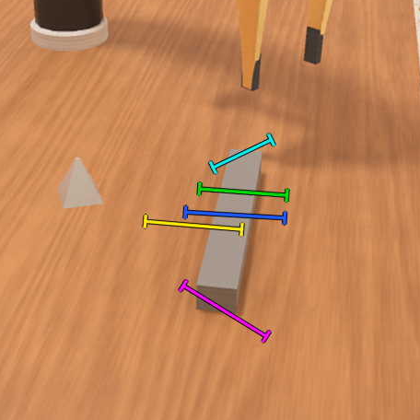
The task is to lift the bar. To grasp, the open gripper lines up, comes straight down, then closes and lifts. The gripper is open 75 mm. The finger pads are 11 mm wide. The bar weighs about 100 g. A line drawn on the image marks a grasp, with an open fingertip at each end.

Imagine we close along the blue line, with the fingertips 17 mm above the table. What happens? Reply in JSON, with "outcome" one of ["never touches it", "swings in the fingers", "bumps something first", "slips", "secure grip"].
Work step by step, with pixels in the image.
Open fingertips: (185, 212) and (284, 218)
Way in: clear.
The fingers overlap it by 4 mm from their tips.
Width at the pads: 27 mm
Once gripped, the pads press on it head-on.
Weight: about 100 g
Center of mass: (232, 221), 1 mm horizontally from the middle of where it's gripped
The pads can hold that.
Answer: {"outcome": "secure grip"}
